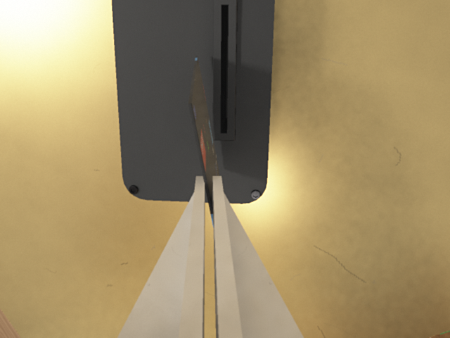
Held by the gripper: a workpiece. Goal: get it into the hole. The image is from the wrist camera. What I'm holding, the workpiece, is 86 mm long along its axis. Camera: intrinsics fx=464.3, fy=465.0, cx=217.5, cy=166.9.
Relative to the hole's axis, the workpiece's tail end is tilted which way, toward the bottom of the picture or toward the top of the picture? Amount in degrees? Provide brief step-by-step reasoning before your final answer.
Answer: Tip at (207, 115)
50 mm back along its center line: (208, 152)
If it were straight, that would be at (191, 144)
The difference has a component of 8.3 px toward the bottom of the picture
At about 2.74 px/mm, that's 8.3 / 2.74 = 3.0 mm
Its tail end leans asin(3.0 / 50) = 3° that way, so its tip points toward the top of the picture
So: 3 deg down
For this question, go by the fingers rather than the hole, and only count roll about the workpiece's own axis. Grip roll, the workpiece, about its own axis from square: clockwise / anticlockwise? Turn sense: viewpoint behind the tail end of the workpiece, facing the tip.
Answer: Anticlockwise
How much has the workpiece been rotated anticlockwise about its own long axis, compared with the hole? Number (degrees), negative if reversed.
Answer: +10
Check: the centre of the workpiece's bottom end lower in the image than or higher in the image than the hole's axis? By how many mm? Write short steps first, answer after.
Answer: Tip at (207, 115), hole at (224, 71)
Gap along the axis ≈ 2.9 mm
Pushed straight in, it lands at (208, 114)
Its miss has a component of 42.9 px toward the bottom of the picture
Scale that way ≈ 2.22 px/mm
Offset = 42.9 / 2.22 = 19.3 mm
So: 19.3 mm lower
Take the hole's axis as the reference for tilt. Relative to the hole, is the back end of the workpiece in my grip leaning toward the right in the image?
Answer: Yes
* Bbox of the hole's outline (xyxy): [220, 4, 228, 133]
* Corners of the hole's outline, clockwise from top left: (221, 4), (228, 4), (227, 133), (220, 133)
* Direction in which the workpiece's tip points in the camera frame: [-0.02, -0.37, 0.93]
